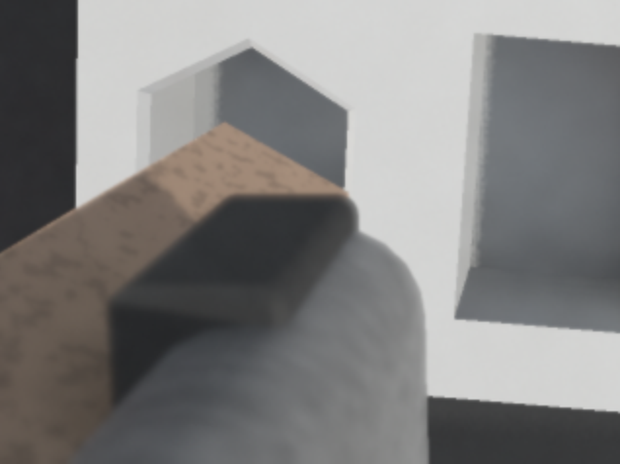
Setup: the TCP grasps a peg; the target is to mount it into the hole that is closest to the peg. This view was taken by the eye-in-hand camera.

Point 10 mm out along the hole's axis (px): (210, 193)
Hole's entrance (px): (244, 160)
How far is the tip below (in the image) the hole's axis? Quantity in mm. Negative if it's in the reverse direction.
-0.4
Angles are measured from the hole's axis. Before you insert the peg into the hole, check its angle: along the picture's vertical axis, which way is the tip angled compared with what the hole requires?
Down
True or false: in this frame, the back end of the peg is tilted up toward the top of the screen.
True
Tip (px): (229, 260)
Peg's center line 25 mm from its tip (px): (72, 409)
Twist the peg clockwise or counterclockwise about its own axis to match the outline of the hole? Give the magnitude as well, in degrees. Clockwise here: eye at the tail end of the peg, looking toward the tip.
Clockwise, 5°
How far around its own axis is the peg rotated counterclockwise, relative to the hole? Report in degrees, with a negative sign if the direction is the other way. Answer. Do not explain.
5
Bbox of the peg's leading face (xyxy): [106, 130, 351, 386]
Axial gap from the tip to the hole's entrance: 26.6 mm
